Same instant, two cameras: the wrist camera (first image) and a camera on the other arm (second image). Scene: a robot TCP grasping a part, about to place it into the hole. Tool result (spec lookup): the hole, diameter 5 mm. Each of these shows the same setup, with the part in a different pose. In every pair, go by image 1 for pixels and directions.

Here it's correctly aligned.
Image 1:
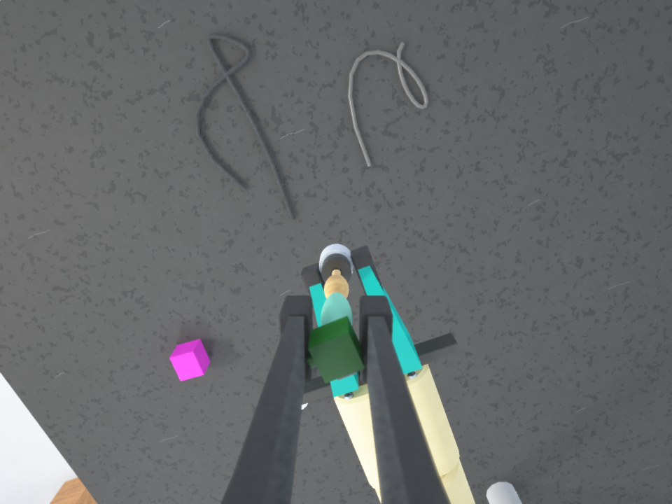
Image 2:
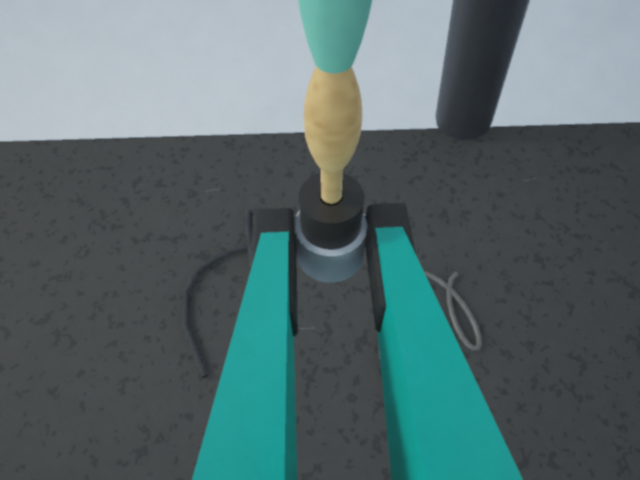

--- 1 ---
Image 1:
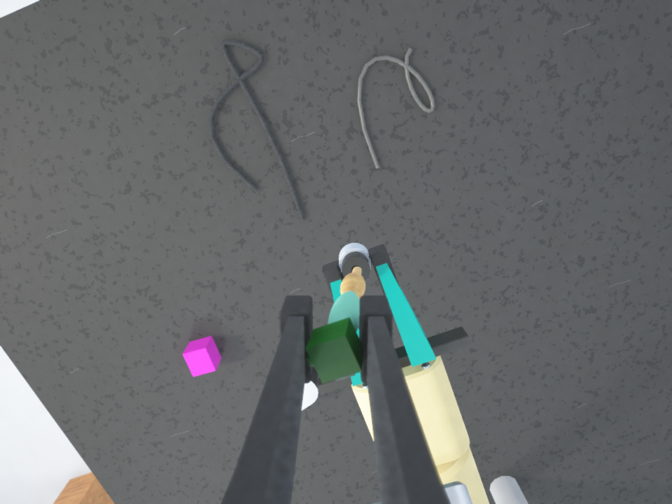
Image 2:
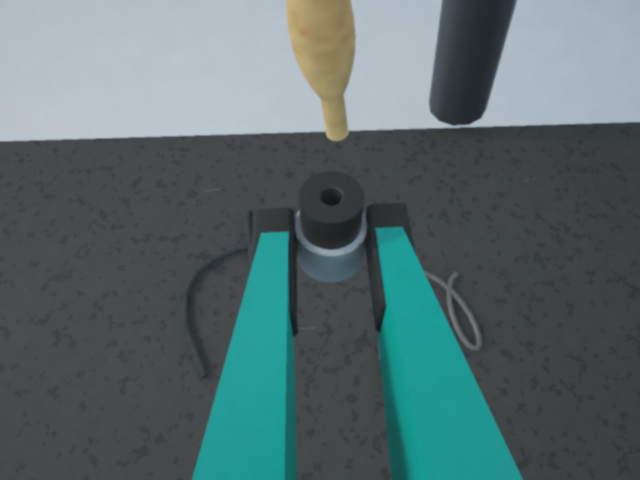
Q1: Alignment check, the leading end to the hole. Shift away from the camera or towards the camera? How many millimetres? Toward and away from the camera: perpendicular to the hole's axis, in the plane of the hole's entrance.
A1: 4.3 mm away
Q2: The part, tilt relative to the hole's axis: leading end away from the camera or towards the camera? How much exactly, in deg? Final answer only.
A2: 0 degrees
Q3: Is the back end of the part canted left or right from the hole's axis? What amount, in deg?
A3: 8 degrees left
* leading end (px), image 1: (357, 270)

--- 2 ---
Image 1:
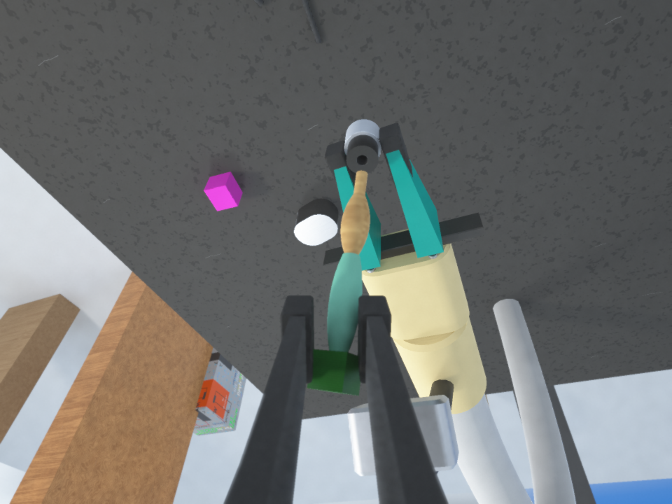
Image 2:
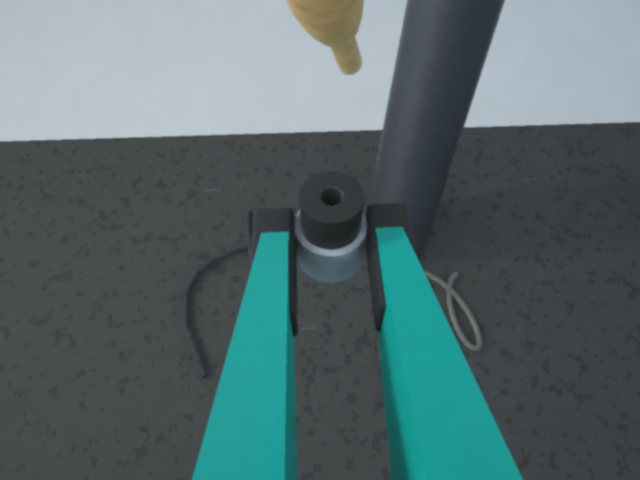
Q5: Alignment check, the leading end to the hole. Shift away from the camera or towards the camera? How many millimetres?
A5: 9.3 mm away
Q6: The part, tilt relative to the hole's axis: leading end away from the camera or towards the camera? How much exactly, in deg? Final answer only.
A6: 29 degrees towards
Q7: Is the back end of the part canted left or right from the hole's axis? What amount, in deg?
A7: 4 degrees left
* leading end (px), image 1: (362, 173)

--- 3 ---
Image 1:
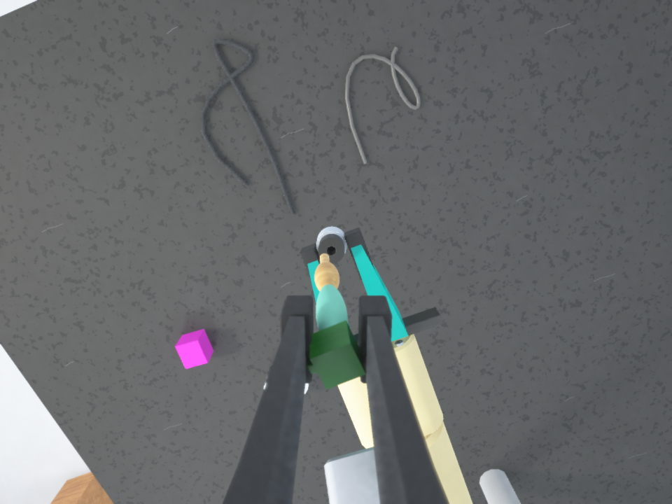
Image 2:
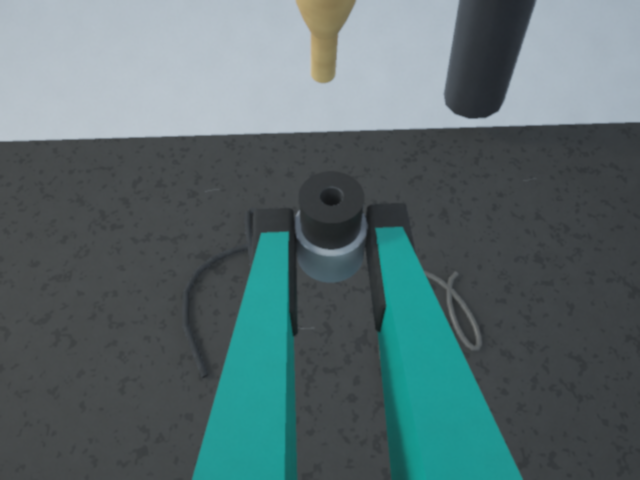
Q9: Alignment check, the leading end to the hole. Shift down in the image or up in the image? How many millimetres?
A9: 3.8 mm down
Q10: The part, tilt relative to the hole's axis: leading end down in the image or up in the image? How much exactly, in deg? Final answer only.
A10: 8 degrees up
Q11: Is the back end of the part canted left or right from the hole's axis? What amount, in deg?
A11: 4 degrees right
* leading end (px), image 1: (324, 257)

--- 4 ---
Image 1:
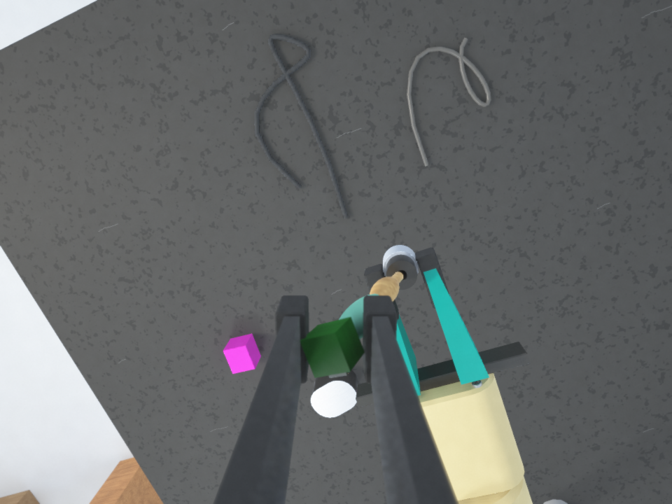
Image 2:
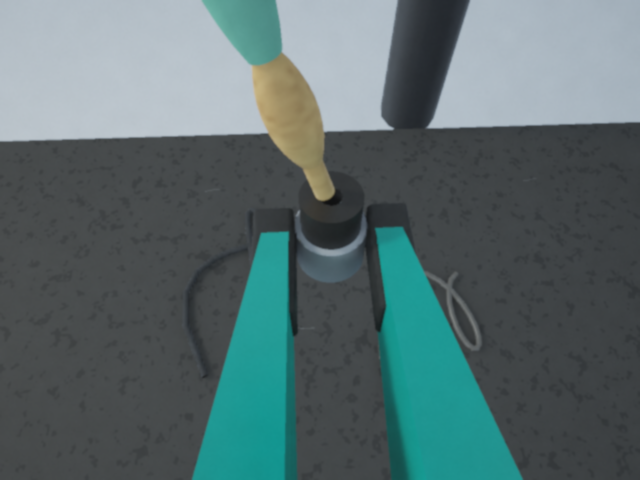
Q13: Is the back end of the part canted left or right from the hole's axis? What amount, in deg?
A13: 18 degrees left
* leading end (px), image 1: (398, 276)

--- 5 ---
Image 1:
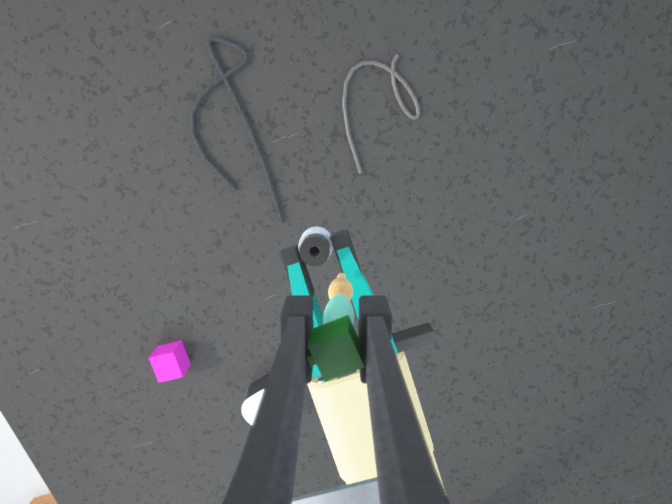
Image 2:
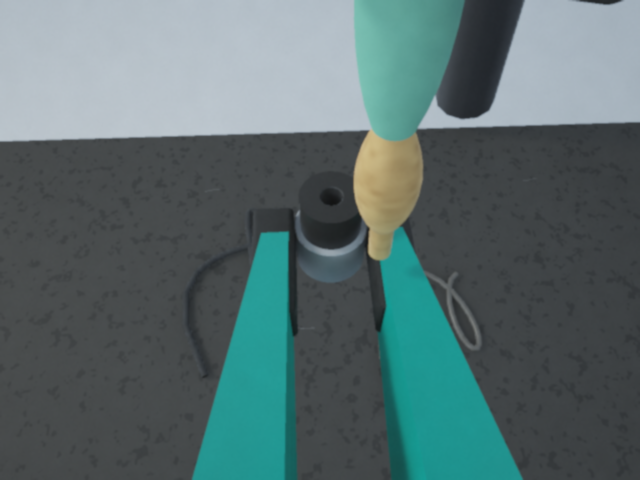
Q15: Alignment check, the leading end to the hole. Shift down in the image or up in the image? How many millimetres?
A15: 12.1 mm up
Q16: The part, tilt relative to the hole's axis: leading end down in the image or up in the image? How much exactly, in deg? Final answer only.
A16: 2 degrees up
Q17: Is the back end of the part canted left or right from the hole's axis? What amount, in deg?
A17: 2 degrees left
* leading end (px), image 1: (341, 277)
